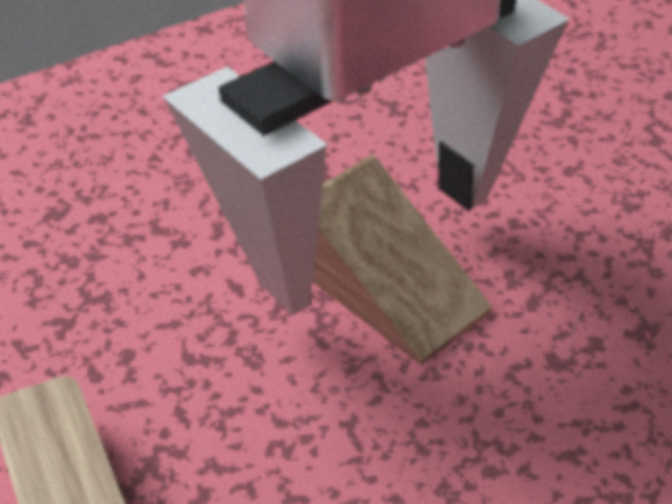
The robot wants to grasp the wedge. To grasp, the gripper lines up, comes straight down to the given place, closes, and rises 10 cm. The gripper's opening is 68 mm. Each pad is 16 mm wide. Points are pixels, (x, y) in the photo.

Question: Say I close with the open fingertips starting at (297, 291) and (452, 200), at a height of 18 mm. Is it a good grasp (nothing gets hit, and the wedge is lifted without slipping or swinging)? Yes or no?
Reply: Yes
